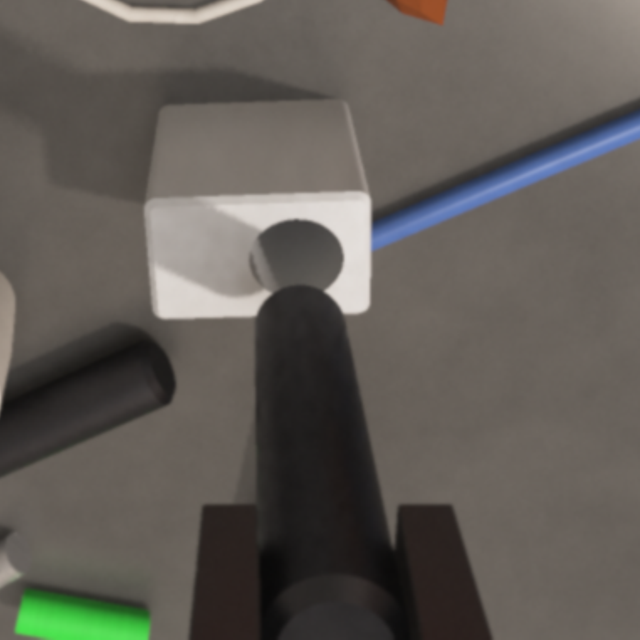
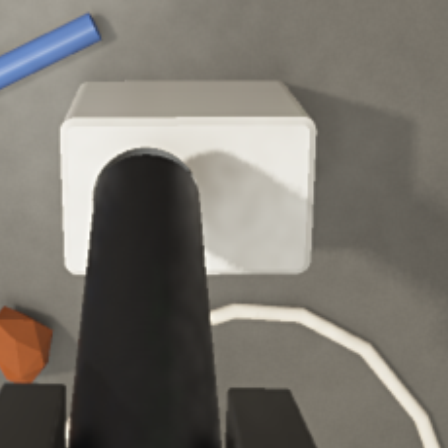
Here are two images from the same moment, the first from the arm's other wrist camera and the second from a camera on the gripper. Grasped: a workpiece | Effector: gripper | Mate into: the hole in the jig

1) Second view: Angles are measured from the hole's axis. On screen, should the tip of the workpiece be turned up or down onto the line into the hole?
down

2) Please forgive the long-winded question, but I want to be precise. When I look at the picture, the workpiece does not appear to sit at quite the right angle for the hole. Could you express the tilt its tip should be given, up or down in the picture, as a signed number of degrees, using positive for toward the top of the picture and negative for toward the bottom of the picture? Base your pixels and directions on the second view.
-11.9°

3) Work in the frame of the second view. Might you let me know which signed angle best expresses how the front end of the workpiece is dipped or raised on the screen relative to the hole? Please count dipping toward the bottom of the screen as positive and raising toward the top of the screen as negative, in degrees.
-11.9°

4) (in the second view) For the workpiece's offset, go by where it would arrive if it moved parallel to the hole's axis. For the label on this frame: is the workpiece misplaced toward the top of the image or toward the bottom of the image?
Top
